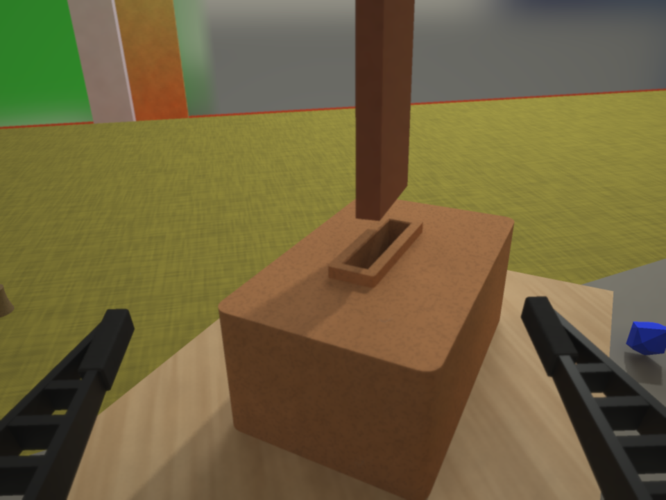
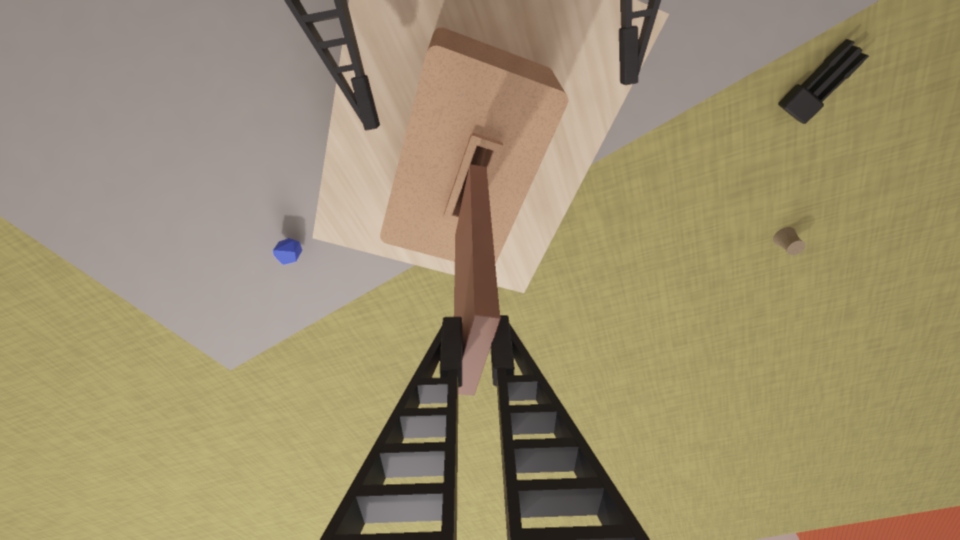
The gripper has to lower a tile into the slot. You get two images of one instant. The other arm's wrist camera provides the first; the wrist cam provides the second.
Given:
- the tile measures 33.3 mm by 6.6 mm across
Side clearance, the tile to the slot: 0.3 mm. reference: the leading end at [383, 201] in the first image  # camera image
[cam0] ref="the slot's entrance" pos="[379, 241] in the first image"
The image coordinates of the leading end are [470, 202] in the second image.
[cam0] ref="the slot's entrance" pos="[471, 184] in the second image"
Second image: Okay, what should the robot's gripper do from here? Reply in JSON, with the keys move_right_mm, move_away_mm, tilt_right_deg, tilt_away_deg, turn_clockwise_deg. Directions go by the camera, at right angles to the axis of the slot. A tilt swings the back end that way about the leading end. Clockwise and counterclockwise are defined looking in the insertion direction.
{"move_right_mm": 0.8, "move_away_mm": -2.2, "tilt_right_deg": -1, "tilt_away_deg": -3, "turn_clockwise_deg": 7}

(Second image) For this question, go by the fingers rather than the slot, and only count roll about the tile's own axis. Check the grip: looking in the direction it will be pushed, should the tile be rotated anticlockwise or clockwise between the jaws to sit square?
It should be rotated anticlockwise between the jaws.
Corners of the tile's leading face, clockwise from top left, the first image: [386, 184], [407, 186], [380, 221], [355, 218]
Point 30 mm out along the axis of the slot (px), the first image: [382, 140]
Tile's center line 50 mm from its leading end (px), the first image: [387, 10]
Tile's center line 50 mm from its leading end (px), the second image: [472, 282]
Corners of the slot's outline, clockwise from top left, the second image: [476, 145], [493, 150], [467, 219], [452, 214]
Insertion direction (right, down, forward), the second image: [-0.02, -0.60, 0.80]
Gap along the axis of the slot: 11.8 mm
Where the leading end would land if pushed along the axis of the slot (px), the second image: [470, 188]
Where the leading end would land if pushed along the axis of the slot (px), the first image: [382, 238]
